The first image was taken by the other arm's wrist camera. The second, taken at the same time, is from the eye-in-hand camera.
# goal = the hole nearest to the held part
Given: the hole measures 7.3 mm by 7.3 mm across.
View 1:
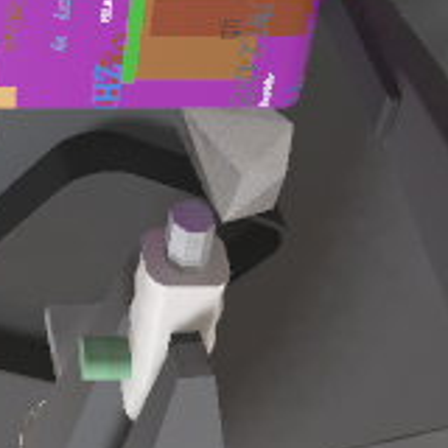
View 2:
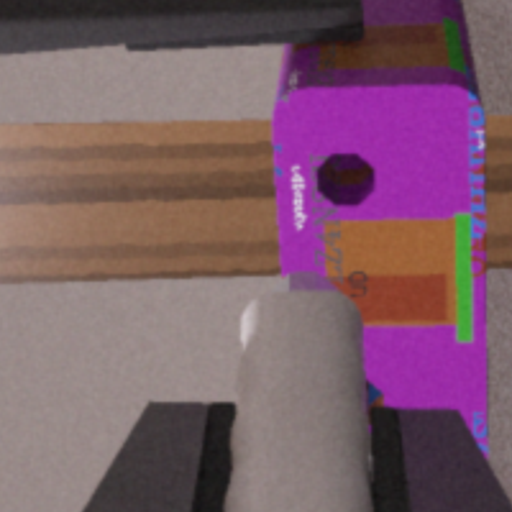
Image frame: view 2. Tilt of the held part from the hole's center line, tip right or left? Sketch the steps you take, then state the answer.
Tip at [304, 298]
30 mm back along its center line: [301, 485]
If it were straight, that would be at [289, 486]
The difference has a component of 12.6 px right
At about 11.68 px/mm, that's 12.6 / 11.68 = 1.1 mm
Its rear end leans asin(1.1 / 30) = 2° that way, so its tip points left
So: left
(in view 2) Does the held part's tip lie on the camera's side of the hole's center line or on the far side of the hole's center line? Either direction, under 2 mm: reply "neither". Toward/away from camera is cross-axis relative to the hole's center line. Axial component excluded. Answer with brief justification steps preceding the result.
View 2: tip at [304, 298], hole at [345, 179]
View 1: tip at [192, 216], hole at [208, 69]
Let g be the gap along the axis, d the offset away from view 2's camera, and s the offset to the right in view 2
s ≈ -3.9 mm
In view 2 it looks 12.7 mm out along the axis: 0.45 g + 0.89 d + 0.02 s = 12.7
In view 1 it looks 23.9 mm out along the axis: 0.77 g + 0.26 d - 0.58 s = 23.9
Solving: g = 28.0 mm, d = 0.2 mm
So: neither
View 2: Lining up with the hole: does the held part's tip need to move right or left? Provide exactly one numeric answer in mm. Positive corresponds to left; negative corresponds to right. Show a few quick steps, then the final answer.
Tip at [304, 298], hole at [345, 179]
Gap along the axis ≈ 28.0 mm
Pushed straight in, it lands at [314, 179]
Its miss has a component of 31.0 px left
Scale that way ≈ 7.98 px/mm
Offset = 31.0 / 7.98 = 3.9 mm
So: -3.9
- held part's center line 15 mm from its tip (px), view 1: [181, 275]
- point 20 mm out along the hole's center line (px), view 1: [192, 163]
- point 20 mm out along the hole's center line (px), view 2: [342, 261]
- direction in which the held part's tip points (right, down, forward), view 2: [0.03, -0.32, 0.95]
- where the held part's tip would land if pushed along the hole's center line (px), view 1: [215, 86]
